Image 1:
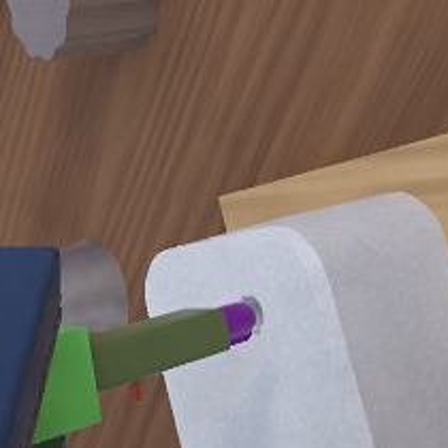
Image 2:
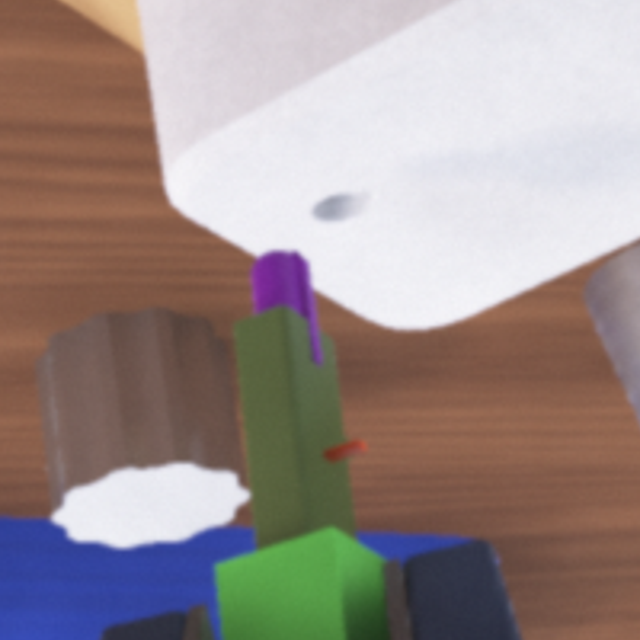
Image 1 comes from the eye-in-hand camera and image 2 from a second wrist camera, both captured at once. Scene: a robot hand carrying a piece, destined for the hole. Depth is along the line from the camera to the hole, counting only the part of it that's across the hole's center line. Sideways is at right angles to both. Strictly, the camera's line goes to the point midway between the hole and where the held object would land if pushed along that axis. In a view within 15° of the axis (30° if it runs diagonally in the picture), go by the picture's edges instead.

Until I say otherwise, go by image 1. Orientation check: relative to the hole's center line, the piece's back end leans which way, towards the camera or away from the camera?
towards

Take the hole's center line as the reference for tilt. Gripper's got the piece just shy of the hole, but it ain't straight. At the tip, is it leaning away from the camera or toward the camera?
Away

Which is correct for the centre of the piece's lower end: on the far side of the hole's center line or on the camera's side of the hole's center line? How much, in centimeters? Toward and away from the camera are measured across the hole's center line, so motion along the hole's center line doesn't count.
camera's side, 0.87 cm

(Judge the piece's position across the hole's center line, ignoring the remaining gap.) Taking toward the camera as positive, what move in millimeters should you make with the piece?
-8.7 mm

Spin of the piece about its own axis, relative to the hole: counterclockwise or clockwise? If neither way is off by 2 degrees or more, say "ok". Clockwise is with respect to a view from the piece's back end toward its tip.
clockwise

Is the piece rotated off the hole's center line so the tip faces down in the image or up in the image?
down

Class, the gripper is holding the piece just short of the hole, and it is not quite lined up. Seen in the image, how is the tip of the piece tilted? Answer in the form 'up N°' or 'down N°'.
down 2°

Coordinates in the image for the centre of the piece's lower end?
(247, 316)

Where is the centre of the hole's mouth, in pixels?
(251, 312)

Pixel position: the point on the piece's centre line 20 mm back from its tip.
(90, 363)

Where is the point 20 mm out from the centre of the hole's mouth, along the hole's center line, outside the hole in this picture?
(108, 362)

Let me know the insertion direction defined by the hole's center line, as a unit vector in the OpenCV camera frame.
[0.79, -0.12, 0.60]

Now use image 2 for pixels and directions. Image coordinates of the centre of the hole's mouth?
(339, 209)

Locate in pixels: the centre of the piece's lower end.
(275, 259)

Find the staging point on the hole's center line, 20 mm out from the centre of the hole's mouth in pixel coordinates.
(387, 457)

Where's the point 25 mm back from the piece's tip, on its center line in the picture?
(314, 602)

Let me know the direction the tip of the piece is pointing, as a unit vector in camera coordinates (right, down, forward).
[-0.11, -0.90, 0.42]

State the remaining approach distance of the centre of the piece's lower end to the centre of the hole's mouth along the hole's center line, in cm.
0.72 cm

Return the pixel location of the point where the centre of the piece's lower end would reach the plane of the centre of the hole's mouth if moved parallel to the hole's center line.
(259, 170)

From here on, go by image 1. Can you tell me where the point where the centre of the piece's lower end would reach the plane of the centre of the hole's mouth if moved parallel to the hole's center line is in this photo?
(297, 299)
